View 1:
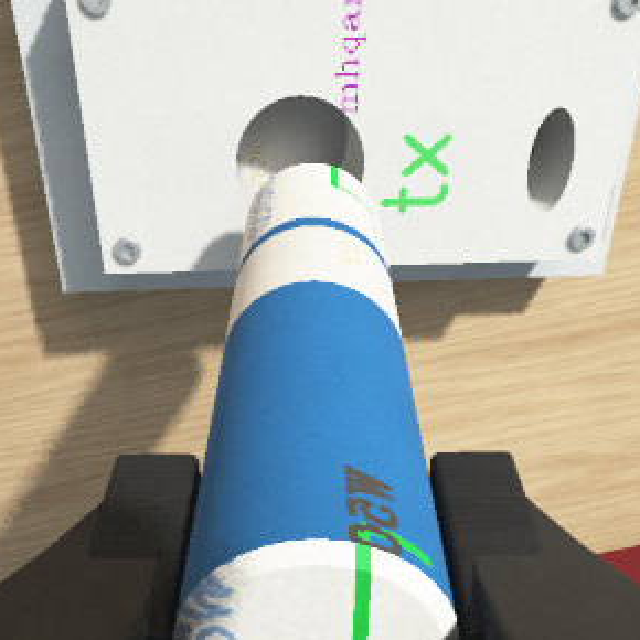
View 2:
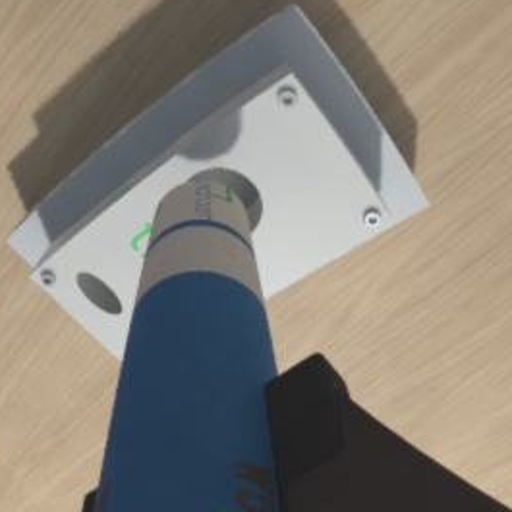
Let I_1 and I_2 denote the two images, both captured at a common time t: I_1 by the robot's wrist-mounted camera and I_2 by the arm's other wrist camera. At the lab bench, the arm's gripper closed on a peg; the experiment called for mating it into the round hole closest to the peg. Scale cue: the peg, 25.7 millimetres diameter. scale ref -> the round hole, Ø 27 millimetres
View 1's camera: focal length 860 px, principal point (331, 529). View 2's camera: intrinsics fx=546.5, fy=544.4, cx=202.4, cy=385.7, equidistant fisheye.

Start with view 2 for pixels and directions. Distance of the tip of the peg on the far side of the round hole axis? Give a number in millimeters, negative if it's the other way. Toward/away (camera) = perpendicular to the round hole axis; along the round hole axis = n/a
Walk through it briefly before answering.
View 2: tip at (200, 222), round hole at (219, 207)
View 1: tip at (313, 230), round hole at (300, 166)
Let g be the gap along the axis, d the offset away from view 2's camera, and s the offset to the right in view 2
s ≈ -4.6 mm
In view 2 it looks 4.9 mm out along the axis: 0.4 g + 0.92 d + 0.03 s = 4.9
In view 1 it looks 11.5 mm out along the axis: 0.28 g - 0.33 d - 0.9 s = 11.5
Solving: g = 21.6 mm, d = -3.9 mm
=> -3.9

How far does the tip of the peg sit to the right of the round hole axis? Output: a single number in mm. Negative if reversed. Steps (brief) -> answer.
Tip at (200, 222), round hole at (219, 207)
Gap along the axis ≈ 21.9 mm
Pushed straight in, it lands at (207, 193)
Its miss has a component of 14.8 px left
Scale that way ≈ 3.23 px/mm
Offset = 14.8 / 3.23 = 4.6 mm
=> -4.6

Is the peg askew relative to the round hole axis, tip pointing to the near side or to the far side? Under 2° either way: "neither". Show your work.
If it were straight, the peg would be seen about 25° from end-on
It's seen about 21° from end-on
Its rear end leans 25 - 21 = 4° to the near side, so its tip points to the far side
=> far side

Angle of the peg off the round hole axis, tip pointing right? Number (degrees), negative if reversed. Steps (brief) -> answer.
Tip at (200, 222)
50 mm back along its center line: (199, 313)
If it were straight, that would be at (177, 327)
The difference has a component of 19.2 px right
At about 5.08 px/mm, that's 19.2 / 5.08 = 3.8 mm
Its rear end leans asin(3.8 / 50) = 4° that way, so its tip points left
=> -4
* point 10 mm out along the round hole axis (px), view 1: (306, 180)
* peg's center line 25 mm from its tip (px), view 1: (313, 280)
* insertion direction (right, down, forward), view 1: [-0.13, -0.61, 0.78]
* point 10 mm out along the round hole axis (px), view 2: (217, 220)
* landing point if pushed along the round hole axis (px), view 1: (301, 196)

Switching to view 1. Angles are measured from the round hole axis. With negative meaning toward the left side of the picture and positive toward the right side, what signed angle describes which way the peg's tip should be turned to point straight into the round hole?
-6°

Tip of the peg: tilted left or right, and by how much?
Right by 6°
